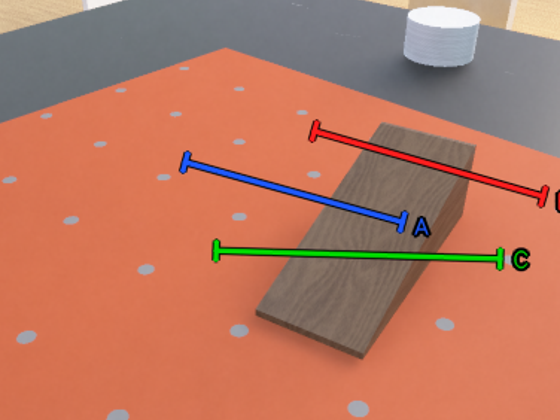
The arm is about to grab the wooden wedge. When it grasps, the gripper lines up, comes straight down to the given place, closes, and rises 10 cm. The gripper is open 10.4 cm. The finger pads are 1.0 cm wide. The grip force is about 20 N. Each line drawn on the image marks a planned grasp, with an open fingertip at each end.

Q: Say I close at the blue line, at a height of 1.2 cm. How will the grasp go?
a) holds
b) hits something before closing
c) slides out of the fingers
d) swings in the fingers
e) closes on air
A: b
